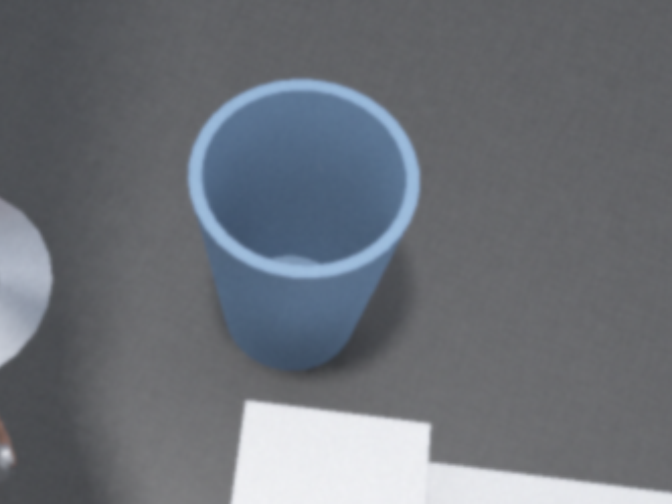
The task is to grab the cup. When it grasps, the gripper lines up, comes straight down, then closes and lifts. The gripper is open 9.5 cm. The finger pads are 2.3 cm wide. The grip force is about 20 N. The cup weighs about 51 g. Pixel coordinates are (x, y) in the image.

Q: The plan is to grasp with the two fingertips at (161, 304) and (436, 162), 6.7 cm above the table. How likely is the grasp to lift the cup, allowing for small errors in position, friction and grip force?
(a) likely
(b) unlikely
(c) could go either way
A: a
